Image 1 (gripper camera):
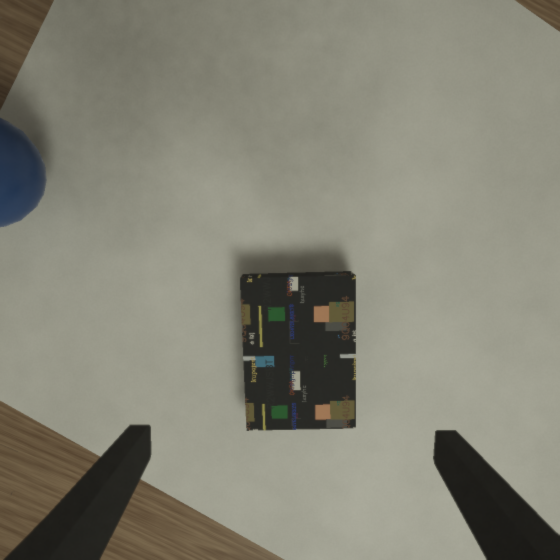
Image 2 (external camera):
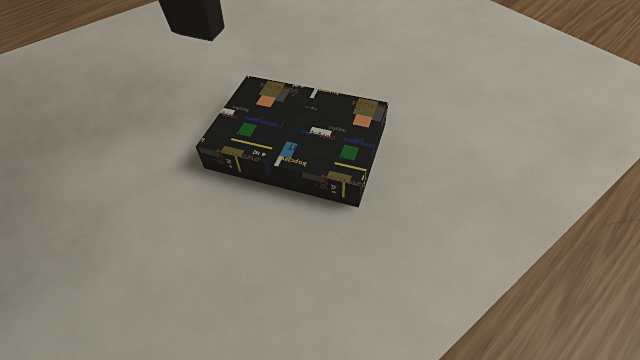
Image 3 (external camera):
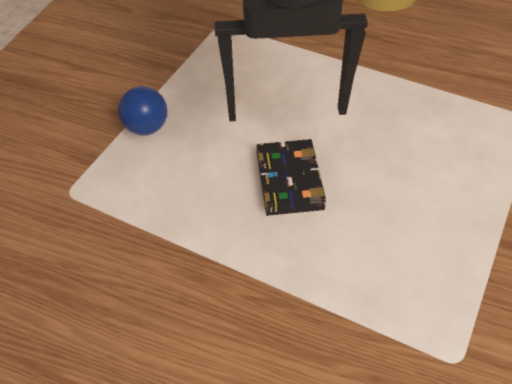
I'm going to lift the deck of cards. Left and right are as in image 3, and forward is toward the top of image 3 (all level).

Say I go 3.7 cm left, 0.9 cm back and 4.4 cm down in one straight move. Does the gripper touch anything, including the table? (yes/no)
no
